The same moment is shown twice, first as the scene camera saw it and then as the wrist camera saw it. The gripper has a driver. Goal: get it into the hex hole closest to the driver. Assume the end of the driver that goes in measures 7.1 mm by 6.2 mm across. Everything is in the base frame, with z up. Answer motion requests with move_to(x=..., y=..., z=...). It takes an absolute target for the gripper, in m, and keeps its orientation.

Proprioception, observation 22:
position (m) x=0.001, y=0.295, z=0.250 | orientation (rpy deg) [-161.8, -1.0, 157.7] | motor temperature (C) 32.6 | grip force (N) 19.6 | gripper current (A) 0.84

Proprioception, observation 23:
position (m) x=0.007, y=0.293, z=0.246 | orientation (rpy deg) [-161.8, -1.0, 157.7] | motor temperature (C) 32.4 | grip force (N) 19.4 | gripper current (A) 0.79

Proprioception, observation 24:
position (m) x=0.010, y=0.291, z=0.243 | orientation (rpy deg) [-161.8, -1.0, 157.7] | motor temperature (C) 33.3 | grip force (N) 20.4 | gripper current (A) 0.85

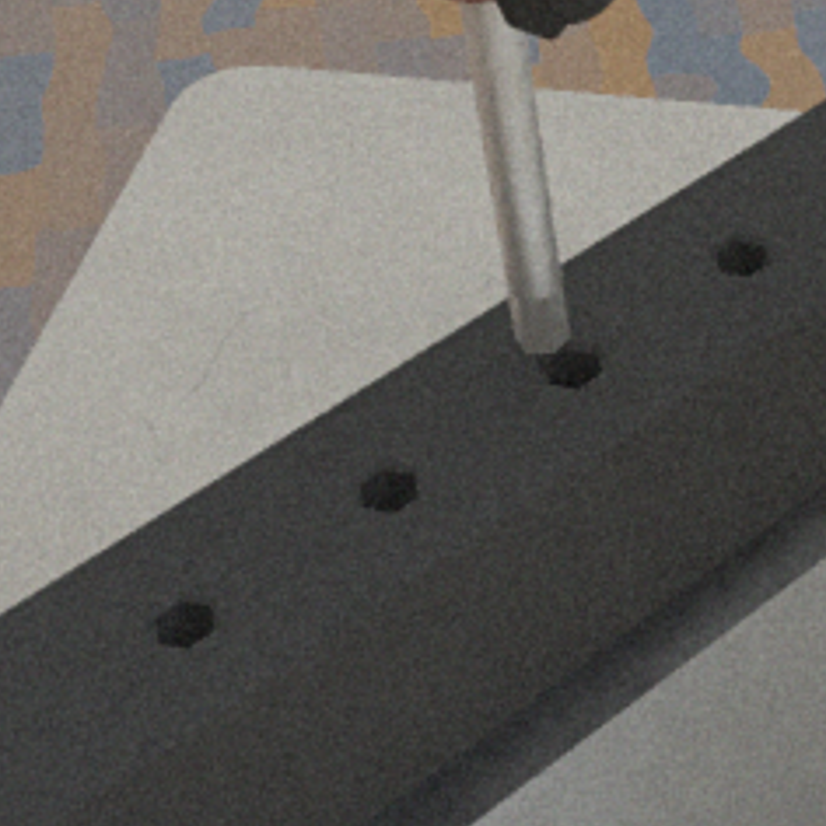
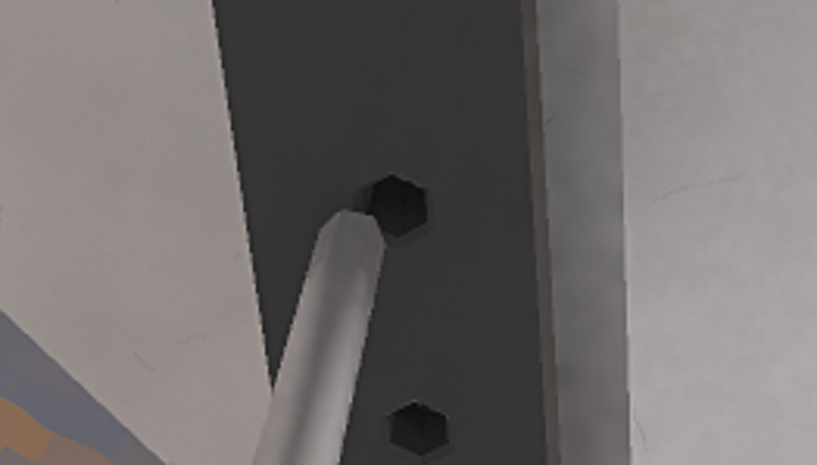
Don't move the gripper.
move_to(x=0.010, y=0.291, z=0.243)
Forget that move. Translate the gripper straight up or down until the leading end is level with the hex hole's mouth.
move_to(x=0.010, y=0.291, z=0.240)
